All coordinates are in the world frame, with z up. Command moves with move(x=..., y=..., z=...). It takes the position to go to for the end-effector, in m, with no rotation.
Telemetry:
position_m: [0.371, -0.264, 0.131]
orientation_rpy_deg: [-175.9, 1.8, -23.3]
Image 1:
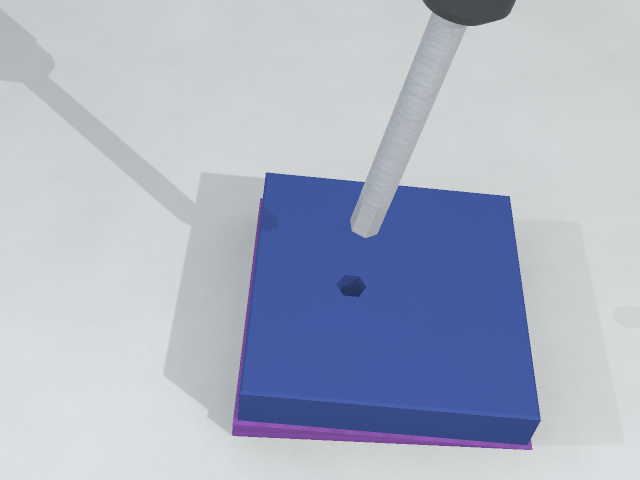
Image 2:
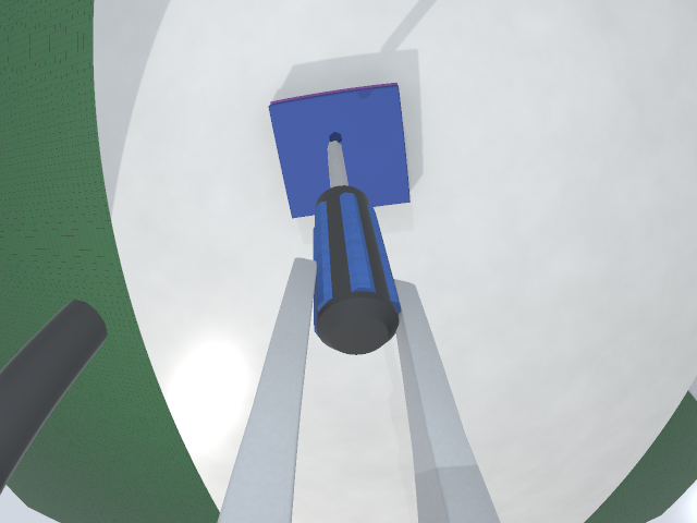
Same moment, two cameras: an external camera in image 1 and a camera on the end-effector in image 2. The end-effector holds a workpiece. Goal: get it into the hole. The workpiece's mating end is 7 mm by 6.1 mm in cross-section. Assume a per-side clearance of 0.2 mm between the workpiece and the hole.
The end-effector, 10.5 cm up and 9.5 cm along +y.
move(x=0.371, y=-0.169, z=0.236)
